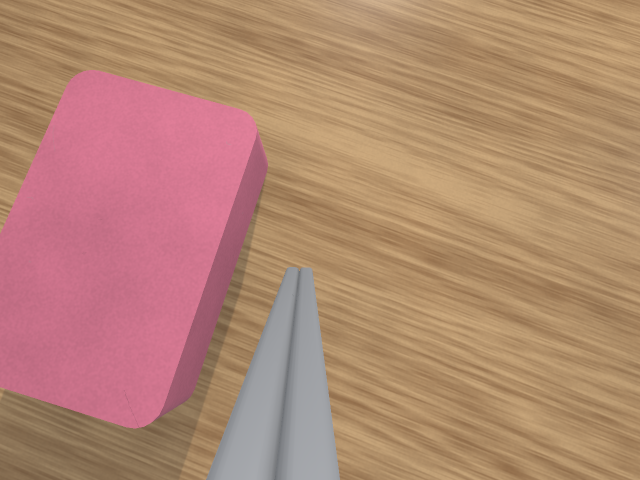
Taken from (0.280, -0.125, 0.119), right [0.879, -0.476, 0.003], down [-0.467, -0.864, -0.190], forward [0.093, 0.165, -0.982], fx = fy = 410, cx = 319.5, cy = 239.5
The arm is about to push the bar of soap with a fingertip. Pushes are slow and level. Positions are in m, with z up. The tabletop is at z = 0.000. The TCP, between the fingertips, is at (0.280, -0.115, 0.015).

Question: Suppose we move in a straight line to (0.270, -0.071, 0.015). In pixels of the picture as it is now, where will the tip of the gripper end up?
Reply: (190, 158)

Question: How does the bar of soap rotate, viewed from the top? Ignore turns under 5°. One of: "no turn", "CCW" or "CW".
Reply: CCW
